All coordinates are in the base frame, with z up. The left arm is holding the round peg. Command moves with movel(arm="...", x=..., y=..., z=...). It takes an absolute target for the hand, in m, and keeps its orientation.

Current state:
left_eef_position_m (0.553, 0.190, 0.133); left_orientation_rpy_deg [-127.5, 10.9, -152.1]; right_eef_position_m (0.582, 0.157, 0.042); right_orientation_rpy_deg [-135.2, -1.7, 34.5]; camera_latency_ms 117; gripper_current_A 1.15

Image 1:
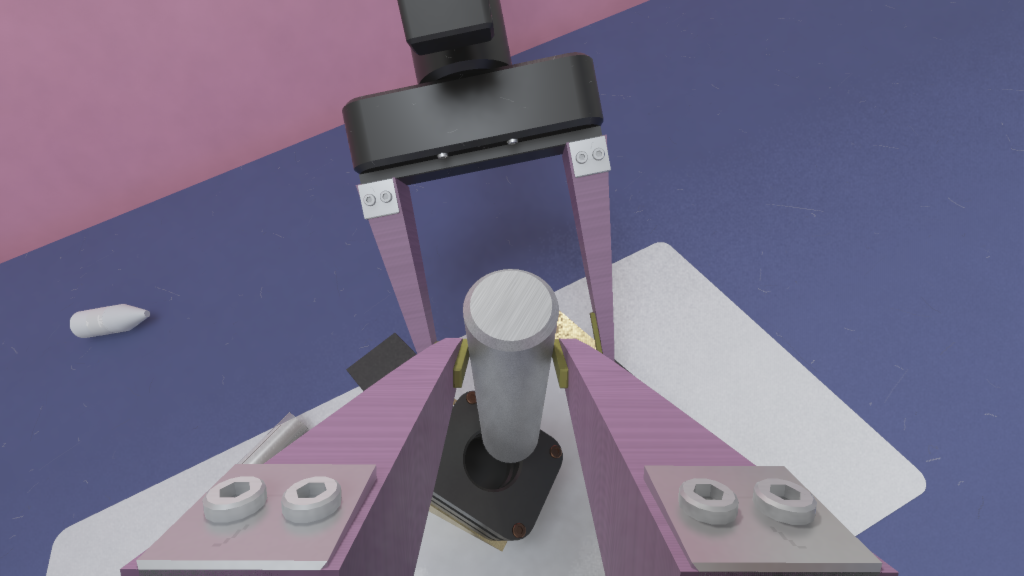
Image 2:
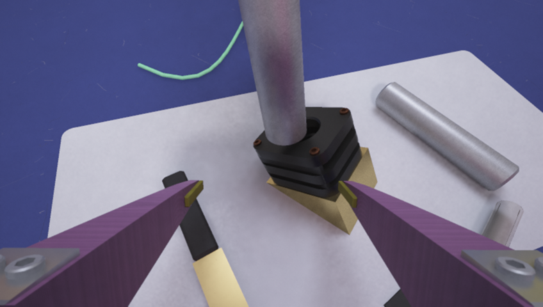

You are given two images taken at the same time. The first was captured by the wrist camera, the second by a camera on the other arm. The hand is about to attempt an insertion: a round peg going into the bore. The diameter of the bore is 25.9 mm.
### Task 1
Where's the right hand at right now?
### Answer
(0.582, 0.157, 0.042)
